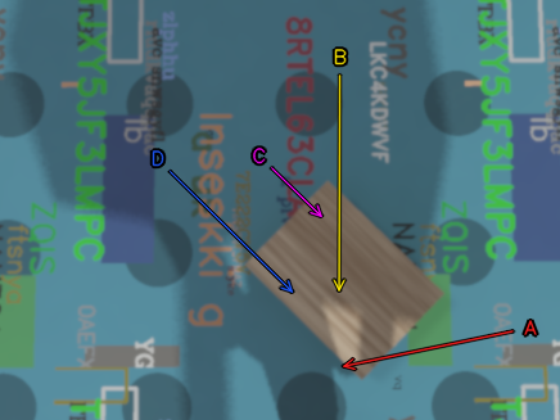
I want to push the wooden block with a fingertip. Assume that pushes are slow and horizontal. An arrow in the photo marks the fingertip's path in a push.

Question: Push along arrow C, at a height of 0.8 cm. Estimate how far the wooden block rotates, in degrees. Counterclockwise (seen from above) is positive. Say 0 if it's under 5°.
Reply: -13
